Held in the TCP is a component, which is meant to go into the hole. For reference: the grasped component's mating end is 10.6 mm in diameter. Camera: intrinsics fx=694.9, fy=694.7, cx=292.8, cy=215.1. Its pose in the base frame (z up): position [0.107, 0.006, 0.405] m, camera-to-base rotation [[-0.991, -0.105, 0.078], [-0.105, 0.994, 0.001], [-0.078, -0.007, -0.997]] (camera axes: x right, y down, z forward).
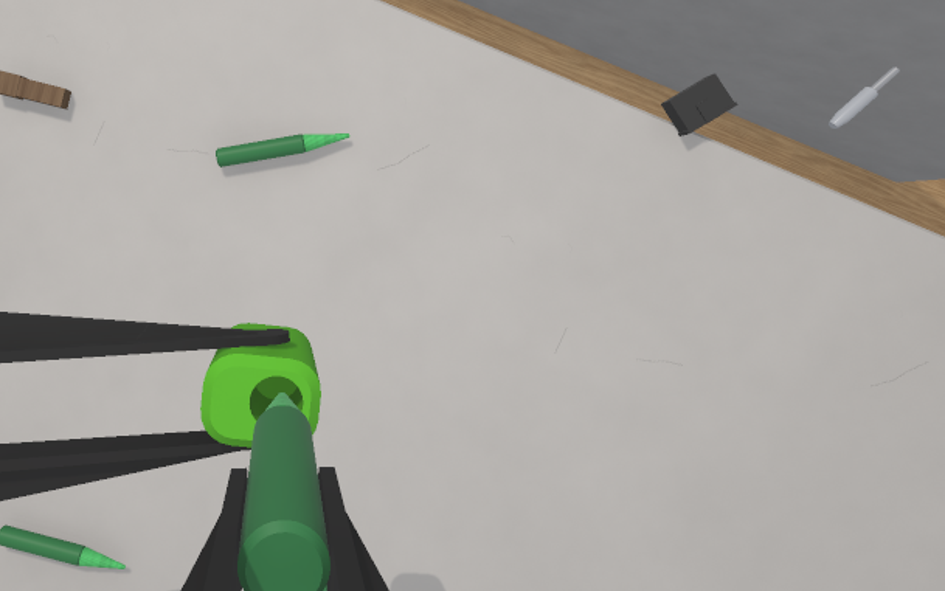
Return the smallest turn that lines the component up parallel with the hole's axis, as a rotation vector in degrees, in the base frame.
[0, 0, 0]
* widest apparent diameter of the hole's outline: 54 px
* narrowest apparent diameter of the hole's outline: 53 px
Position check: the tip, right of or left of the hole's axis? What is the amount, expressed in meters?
right, 0.0014 m
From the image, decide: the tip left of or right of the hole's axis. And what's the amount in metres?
right, 0.0014 m
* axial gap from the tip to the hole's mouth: 0.0021 m
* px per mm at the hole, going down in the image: 4.3
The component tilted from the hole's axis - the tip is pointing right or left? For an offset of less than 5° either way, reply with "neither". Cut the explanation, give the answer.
neither
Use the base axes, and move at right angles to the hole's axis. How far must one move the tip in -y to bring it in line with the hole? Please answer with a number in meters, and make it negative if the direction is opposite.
-0.0021
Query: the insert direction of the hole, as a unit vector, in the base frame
[0.10, 0.00, -1.00]
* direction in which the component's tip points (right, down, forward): [-0.02, 0.00, 1.00]
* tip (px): (282, 396)
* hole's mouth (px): (276, 402)
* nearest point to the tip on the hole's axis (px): (276, 405)
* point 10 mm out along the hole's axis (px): (276, 415)
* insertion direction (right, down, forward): [-0.02, 0.00, 1.00]
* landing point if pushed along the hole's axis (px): (282, 394)
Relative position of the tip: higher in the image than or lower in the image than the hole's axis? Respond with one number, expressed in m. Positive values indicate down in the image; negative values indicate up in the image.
-0.0020
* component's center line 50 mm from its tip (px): (283, 480)
